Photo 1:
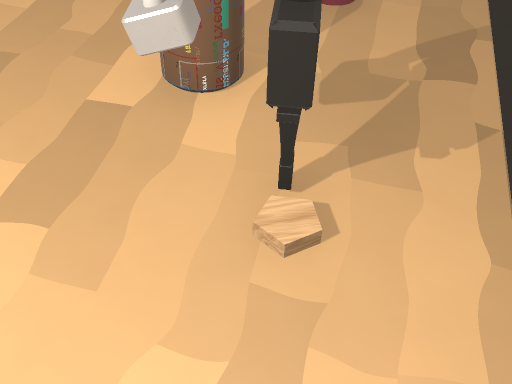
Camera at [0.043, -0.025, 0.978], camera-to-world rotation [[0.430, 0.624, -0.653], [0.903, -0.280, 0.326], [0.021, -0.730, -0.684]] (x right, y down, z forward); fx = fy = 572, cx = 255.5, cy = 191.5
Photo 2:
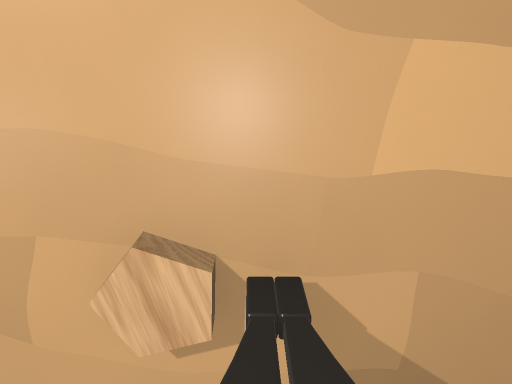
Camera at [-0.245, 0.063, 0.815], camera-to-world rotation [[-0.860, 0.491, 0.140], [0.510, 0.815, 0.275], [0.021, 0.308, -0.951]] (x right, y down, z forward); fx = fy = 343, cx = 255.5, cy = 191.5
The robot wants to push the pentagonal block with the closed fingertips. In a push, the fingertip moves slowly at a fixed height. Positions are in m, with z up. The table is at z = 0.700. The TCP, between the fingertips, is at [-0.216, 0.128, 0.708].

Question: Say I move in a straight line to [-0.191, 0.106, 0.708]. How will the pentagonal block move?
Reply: It slides, and turns counterclockwise by about 25° (seen from above).

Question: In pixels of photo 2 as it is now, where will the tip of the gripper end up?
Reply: [181, 273]

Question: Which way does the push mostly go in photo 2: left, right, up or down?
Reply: left

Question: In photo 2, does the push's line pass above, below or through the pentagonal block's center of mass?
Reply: Above it
